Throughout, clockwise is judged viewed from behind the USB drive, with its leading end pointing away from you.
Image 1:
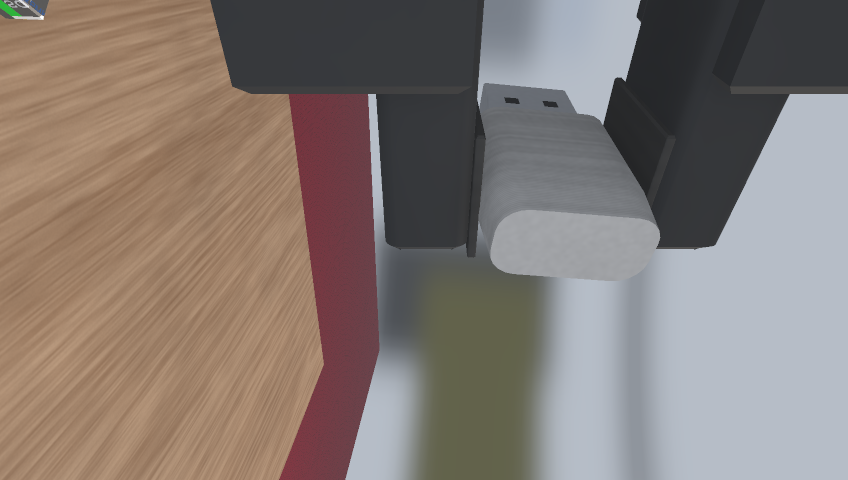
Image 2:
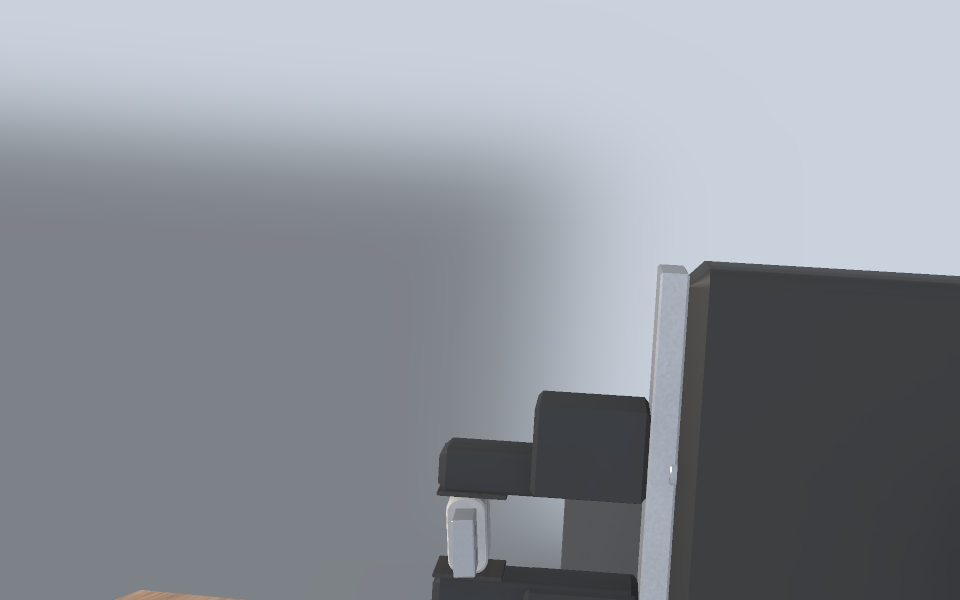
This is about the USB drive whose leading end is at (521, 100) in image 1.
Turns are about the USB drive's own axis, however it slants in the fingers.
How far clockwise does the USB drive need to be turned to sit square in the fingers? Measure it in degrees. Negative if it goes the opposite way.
-5
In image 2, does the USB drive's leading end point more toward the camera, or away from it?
toward
